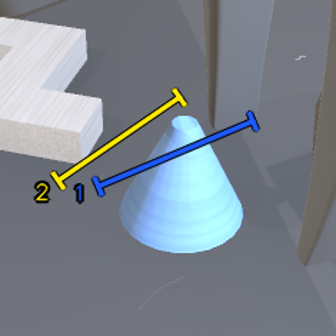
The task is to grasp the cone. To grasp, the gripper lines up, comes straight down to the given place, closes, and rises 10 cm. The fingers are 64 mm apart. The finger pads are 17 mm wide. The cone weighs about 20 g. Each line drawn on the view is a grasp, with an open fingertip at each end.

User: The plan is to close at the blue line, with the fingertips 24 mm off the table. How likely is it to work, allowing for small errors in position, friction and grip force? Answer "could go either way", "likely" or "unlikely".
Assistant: likely
